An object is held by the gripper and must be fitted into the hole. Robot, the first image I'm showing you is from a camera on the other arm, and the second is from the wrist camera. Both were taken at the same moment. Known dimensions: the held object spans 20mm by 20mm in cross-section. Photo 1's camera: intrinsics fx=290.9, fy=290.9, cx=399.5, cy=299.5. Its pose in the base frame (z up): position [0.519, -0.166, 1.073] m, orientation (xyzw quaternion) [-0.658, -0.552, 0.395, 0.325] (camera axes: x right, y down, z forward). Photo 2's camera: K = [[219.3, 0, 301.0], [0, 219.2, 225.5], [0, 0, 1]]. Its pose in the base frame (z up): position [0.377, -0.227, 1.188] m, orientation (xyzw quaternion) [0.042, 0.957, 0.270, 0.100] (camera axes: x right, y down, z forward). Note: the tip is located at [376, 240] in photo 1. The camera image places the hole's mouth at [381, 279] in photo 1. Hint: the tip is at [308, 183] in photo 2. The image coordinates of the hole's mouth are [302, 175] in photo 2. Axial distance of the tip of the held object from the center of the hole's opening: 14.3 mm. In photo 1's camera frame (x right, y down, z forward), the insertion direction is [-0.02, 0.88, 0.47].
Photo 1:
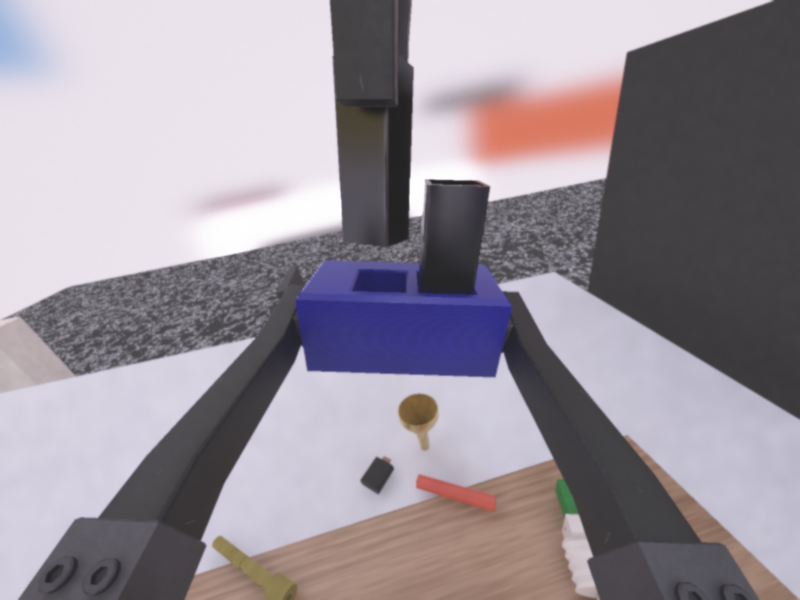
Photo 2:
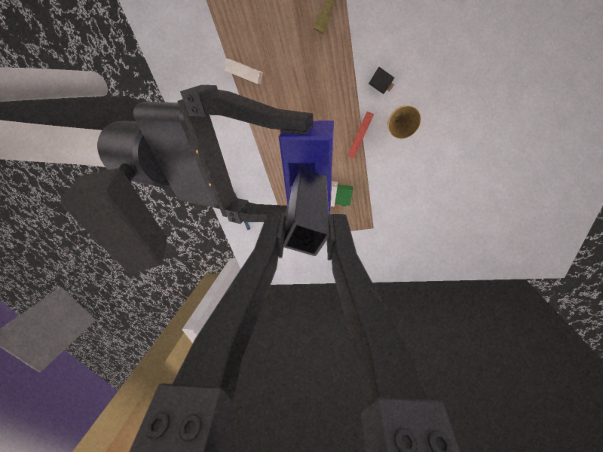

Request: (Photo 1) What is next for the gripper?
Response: Swing the object's rear end 5° toward the viewer, pivoting on its tip. Twist it 24° anticlockwise, as seen from its rear end. Shift the object 1.5 mm to the right and 6.7 mm toward the viewer. Then slide it straight in.
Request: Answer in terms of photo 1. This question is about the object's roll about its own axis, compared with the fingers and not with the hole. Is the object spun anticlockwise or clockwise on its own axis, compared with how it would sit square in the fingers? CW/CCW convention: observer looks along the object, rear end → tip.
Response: Clockwise
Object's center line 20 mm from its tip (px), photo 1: [376, 185]
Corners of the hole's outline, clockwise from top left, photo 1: [359, 269], [406, 270], [406, 291], [351, 290]
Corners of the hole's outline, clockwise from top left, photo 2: [288, 163], [315, 163], [315, 187], [290, 186]
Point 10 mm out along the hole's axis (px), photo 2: [300, 182]
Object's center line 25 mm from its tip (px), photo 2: [307, 204]
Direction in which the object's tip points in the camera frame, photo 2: [0.05, -0.67, 0.74]
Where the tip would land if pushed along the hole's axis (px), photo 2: [310, 173]
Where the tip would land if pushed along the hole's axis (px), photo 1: [377, 273]
